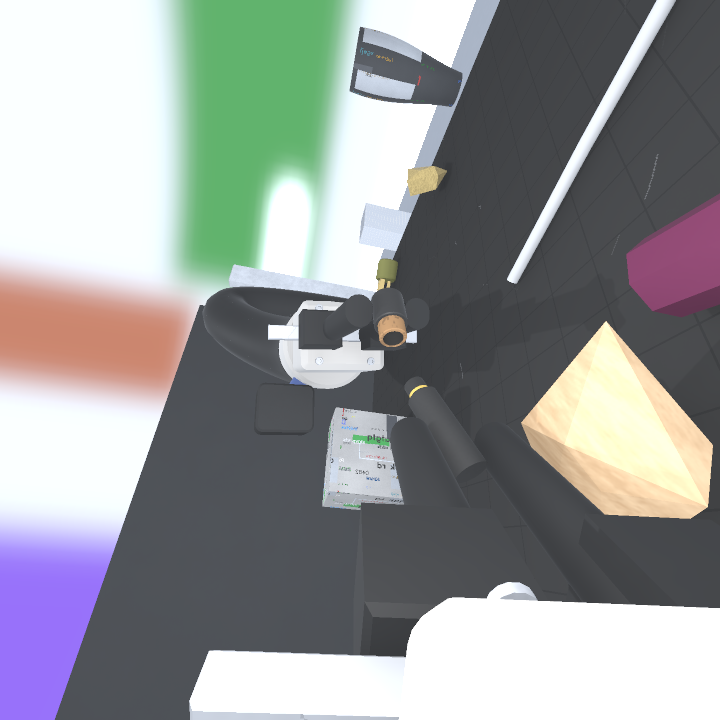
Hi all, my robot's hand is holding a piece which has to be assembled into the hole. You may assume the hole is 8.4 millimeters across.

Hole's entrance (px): (393, 338)
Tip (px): (413, 383)
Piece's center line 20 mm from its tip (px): (442, 427)
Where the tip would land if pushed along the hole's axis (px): (403, 333)

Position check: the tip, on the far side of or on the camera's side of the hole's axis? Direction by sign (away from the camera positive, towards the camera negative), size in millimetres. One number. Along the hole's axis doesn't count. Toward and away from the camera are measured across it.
-1.6

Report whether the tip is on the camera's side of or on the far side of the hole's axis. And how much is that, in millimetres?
1.6 mm to the camera's side
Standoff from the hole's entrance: 24.8 mm

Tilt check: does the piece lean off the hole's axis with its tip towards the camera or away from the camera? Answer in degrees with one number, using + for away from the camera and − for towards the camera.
1
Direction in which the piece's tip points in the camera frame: [-0.36, -0.66, 0.66]
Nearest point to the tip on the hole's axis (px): (401, 388)
